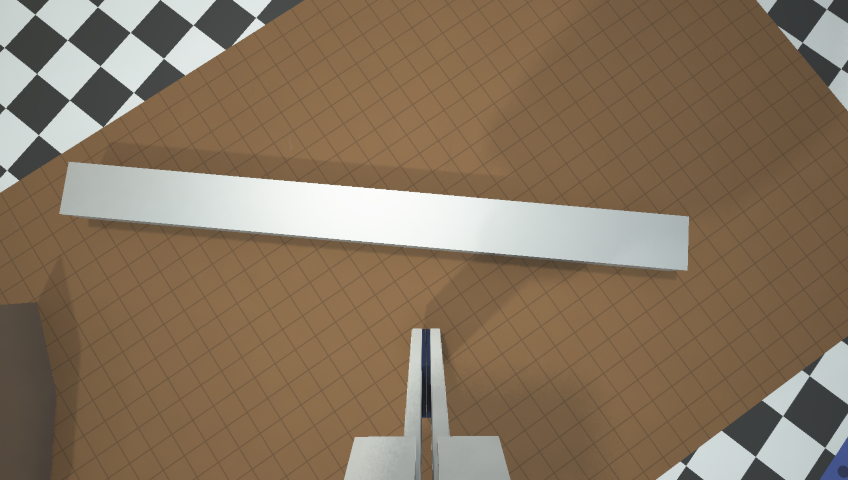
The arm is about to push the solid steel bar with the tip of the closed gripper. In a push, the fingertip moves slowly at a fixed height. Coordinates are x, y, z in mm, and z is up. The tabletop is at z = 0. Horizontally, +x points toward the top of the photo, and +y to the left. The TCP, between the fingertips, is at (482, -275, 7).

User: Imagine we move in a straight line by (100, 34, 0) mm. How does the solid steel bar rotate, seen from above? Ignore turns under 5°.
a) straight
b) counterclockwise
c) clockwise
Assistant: b
